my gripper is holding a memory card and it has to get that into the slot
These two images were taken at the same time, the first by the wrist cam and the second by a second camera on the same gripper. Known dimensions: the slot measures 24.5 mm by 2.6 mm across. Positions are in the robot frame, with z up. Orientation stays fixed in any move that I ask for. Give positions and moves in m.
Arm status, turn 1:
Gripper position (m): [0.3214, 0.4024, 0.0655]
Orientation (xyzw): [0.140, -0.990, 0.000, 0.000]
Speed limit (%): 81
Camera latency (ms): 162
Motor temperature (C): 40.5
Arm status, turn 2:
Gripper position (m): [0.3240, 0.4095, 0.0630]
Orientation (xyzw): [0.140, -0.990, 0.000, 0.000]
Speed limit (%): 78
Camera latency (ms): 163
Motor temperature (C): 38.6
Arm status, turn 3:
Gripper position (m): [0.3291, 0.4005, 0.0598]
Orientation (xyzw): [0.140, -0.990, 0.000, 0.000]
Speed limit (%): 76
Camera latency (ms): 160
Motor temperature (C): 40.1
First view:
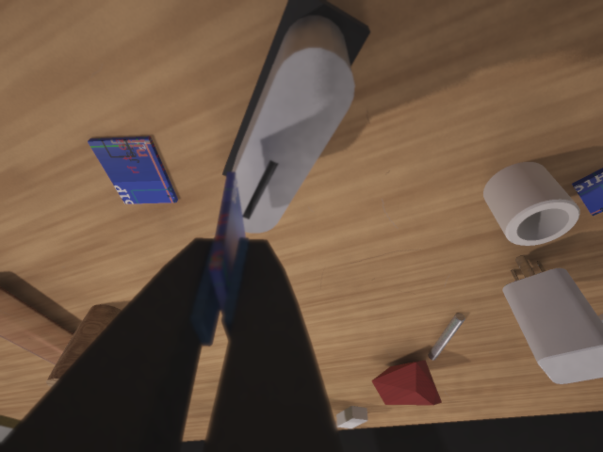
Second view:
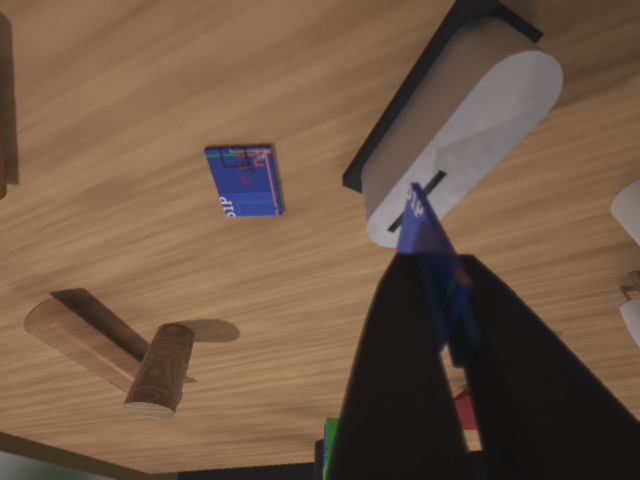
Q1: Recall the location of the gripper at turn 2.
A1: [0.3240, 0.4095, 0.0630]
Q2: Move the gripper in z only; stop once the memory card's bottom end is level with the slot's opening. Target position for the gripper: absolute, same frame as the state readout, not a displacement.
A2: [0.3291, 0.4005, 0.0500]
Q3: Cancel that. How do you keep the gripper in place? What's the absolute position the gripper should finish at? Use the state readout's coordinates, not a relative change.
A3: [0.3291, 0.4005, 0.0598]
